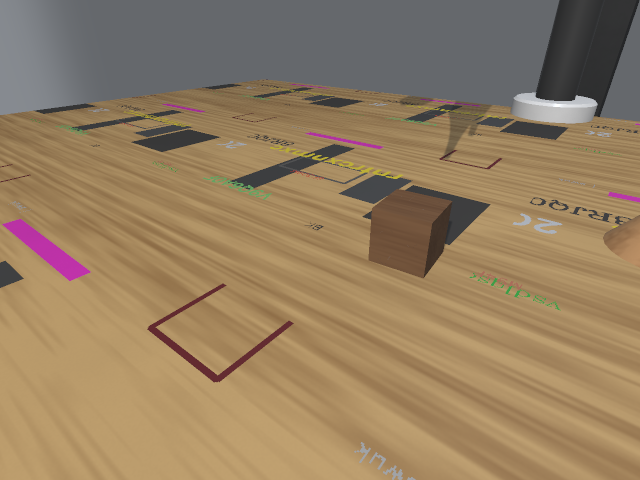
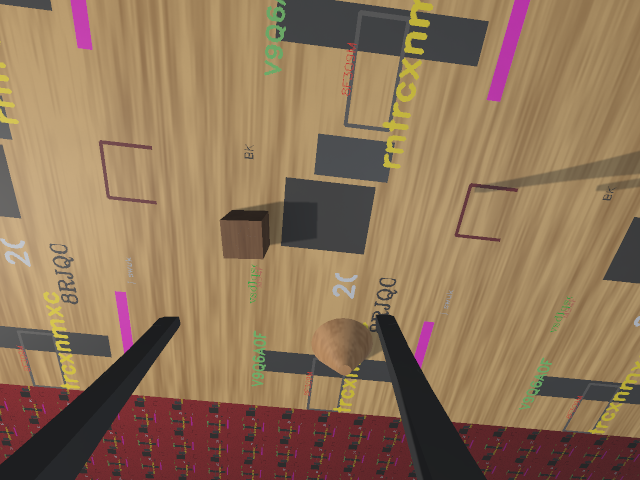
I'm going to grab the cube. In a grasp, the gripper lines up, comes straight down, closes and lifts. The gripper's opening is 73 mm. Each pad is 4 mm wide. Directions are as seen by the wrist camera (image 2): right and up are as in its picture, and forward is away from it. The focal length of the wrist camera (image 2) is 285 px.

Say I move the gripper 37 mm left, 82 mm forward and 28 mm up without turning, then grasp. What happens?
The fingers miss it, and close on air.

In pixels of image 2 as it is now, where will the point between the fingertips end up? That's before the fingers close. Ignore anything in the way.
[239, 243]

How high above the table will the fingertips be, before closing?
31 mm

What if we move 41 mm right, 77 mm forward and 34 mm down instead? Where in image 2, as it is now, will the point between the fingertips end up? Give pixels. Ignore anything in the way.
[358, 338]

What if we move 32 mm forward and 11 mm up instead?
[287, 277]
